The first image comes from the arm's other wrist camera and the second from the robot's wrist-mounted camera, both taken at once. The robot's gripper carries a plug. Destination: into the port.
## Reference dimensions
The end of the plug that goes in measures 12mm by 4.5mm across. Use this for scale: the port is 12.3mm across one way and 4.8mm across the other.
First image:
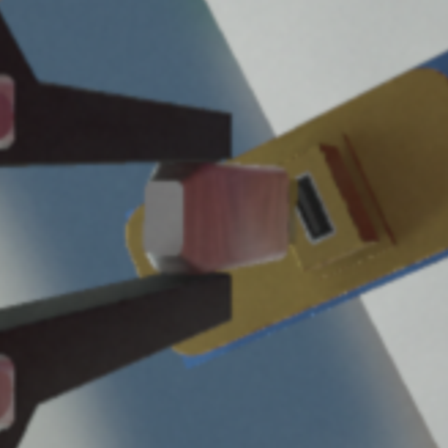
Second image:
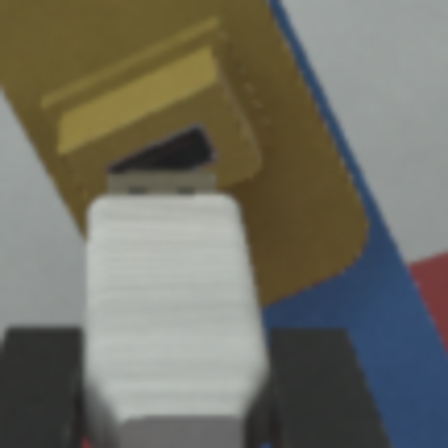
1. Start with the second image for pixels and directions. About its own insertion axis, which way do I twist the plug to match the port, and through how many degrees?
Counterclockwise, through 26 degrees.
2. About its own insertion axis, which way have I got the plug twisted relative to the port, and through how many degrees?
Clockwise, through 26 degrees.
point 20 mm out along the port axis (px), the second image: x=168, y=231
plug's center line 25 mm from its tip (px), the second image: x=168, y=289
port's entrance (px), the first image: x=310, y=207
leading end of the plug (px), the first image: x=285, y=211
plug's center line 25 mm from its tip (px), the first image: x=237, y=214
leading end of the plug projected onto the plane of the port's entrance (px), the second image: x=157, y=153
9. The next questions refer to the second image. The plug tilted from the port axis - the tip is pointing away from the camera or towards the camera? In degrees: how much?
0°
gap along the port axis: 11 mm
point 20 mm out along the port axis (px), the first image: x=277, y=209
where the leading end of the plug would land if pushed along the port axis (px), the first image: x=304, y=210
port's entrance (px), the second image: x=162, y=163
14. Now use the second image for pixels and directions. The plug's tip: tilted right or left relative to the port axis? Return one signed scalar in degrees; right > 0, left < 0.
0
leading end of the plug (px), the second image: x=160, y=190
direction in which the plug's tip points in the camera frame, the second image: [-0.04, -0.34, 0.94]
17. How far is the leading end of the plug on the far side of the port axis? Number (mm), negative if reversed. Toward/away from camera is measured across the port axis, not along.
-1
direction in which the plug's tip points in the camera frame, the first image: [0.41, 0.04, 0.91]
